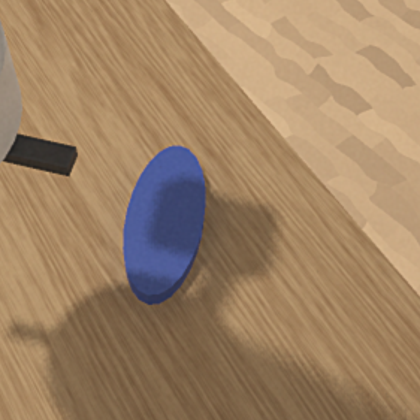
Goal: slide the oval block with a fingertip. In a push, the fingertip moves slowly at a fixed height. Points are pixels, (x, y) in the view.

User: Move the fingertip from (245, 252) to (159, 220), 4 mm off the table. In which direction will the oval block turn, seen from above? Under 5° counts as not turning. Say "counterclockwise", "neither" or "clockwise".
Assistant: neither
